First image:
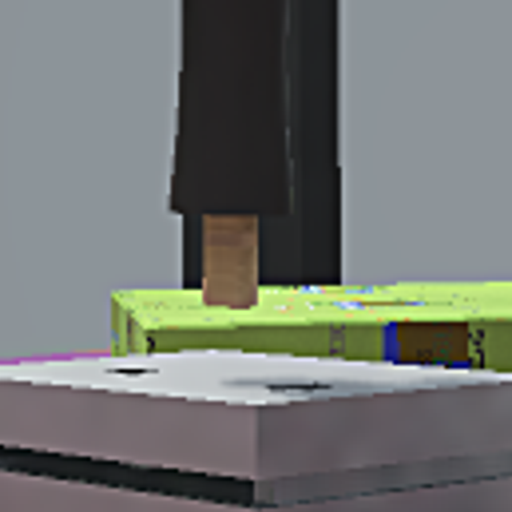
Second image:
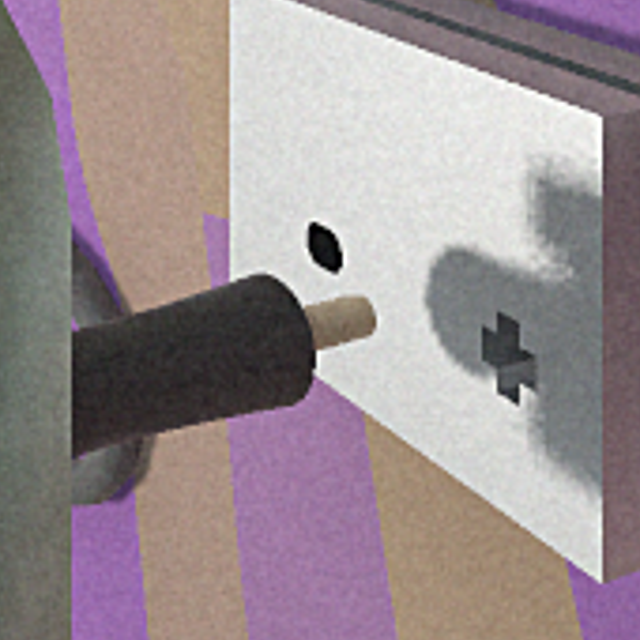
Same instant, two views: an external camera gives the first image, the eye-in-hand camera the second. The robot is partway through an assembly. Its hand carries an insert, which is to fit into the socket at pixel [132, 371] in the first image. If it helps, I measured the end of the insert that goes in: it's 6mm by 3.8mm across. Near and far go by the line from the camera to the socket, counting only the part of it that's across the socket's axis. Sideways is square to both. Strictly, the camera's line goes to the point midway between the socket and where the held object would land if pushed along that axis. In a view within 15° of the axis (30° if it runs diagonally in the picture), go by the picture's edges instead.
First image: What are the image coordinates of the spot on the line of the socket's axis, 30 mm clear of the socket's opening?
[129, 99]
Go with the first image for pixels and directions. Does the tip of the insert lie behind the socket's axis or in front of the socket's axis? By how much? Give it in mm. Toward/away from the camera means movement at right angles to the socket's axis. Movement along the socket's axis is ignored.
In front, 13.6 mm
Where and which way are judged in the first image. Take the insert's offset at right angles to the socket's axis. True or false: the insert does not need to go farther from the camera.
False
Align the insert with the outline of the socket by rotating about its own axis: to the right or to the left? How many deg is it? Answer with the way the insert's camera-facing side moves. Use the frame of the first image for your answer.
Left, 20.8°
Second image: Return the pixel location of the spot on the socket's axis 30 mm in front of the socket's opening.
[68, 302]
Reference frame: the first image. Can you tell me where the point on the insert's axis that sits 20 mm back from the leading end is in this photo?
[232, 117]
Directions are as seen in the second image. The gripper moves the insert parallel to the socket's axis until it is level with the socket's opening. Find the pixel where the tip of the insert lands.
[423, 299]
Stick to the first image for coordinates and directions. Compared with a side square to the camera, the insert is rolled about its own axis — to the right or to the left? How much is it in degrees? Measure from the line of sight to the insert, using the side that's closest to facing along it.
Can't tell exactly from this view: somewhere between 58.0° left and 26.0° left. A closer look or another angle would help.
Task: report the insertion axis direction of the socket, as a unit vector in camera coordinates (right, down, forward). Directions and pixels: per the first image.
[0.01, 1.00, 0.00]
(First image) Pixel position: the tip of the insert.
[230, 306]
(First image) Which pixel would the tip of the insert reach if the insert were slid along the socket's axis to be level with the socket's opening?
[230, 379]
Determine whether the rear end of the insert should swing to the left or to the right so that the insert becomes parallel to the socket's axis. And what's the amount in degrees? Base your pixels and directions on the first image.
Left, 1.4°
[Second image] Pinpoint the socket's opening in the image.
[324, 247]
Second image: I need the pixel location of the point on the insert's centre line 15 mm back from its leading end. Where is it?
[225, 351]
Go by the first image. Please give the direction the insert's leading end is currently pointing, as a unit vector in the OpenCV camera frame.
[-0.02, 1.00, 0.03]
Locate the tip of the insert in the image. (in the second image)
[358, 315]
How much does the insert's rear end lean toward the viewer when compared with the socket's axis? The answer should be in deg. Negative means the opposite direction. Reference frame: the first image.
2.0
